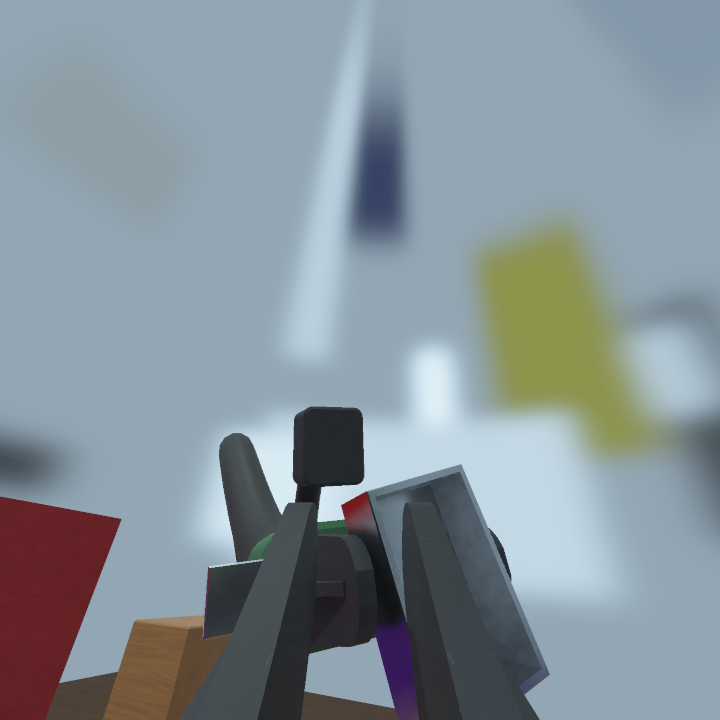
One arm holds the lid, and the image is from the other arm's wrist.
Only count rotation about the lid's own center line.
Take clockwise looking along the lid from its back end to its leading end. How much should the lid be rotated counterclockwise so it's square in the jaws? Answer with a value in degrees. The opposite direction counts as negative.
10
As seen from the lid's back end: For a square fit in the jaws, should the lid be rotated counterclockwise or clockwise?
counterclockwise
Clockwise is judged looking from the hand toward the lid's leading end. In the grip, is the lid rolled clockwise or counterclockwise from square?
clockwise
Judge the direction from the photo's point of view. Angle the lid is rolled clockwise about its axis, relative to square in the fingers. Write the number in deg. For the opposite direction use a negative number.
-10
